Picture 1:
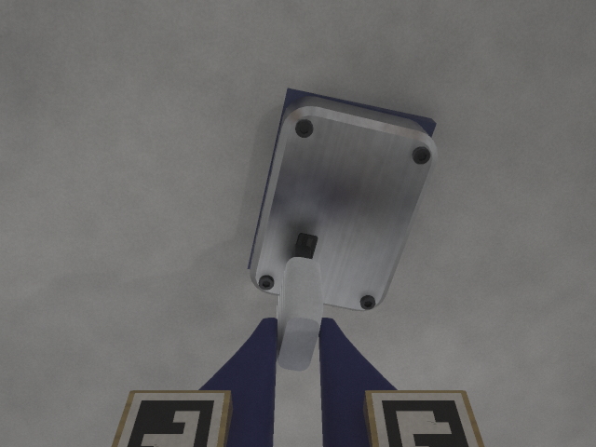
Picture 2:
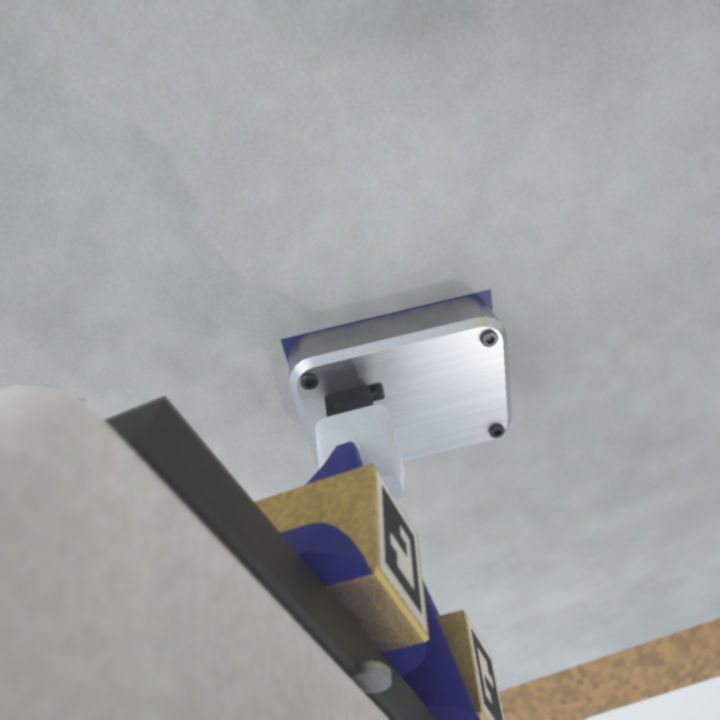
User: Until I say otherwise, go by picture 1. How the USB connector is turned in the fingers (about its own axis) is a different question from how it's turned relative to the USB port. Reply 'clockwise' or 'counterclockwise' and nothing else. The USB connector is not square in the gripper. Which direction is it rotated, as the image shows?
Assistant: clockwise
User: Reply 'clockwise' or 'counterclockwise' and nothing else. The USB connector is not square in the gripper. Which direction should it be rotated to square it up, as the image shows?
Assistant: counterclockwise
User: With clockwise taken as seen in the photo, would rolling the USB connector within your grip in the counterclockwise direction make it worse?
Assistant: No
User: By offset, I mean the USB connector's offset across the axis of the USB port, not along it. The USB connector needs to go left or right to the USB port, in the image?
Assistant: Right
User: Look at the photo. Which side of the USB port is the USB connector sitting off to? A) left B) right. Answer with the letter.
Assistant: A
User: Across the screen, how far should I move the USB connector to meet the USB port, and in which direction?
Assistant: 1.5 mm to the right
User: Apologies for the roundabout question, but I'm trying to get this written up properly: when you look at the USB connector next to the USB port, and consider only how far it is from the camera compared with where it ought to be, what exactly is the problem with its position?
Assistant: It's too far from the camera
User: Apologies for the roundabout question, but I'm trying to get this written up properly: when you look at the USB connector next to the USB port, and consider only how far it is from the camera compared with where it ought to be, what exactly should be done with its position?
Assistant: Move it closer to the camera
